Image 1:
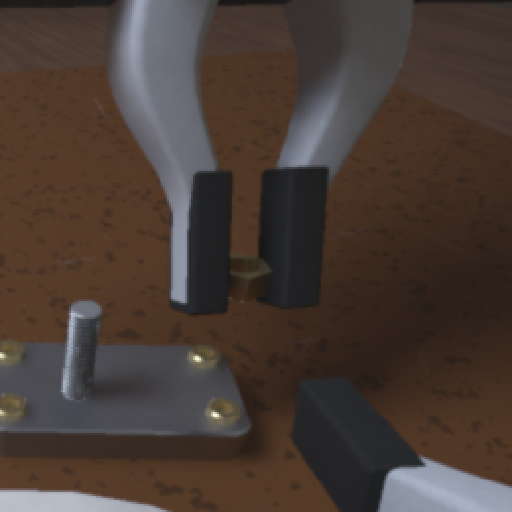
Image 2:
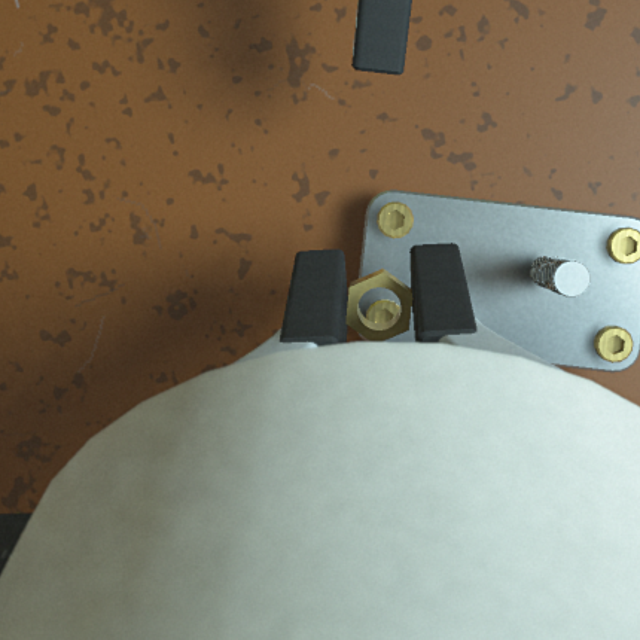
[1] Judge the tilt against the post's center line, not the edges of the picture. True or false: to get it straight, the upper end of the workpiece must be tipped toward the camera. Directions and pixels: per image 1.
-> True
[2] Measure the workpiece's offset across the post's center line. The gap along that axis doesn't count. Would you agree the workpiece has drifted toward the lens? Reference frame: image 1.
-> No
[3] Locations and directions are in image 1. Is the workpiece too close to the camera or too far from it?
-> Too far
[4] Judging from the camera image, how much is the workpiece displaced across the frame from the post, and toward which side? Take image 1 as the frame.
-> 26.6 mm toward the right
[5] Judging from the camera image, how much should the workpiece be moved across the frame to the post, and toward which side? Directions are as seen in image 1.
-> 26.6 mm toward the left
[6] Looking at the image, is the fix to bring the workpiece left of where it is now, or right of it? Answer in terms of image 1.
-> The fix is to bring it left.
